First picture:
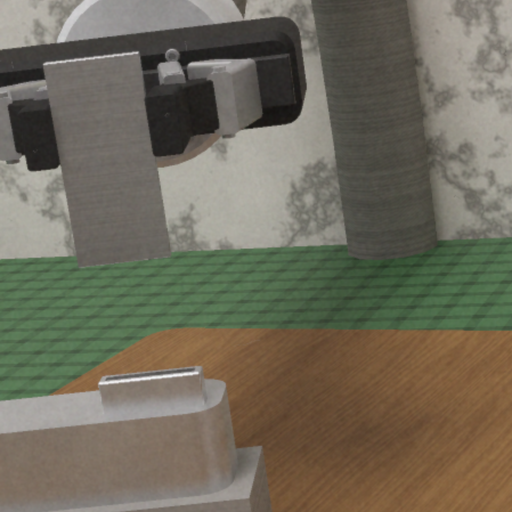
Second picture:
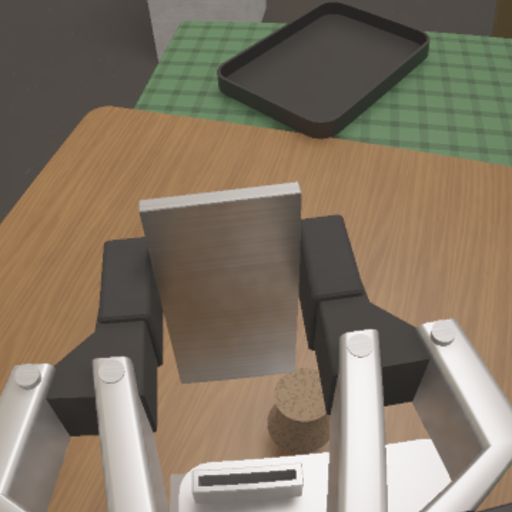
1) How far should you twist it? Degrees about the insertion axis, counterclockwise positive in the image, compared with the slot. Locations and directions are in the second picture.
-1.8
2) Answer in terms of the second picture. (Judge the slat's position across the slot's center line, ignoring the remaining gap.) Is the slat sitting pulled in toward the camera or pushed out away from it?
Pushed out away from the camera, 14.3 mm.
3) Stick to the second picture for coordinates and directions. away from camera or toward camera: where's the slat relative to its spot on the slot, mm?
away from camera, 14.3 mm
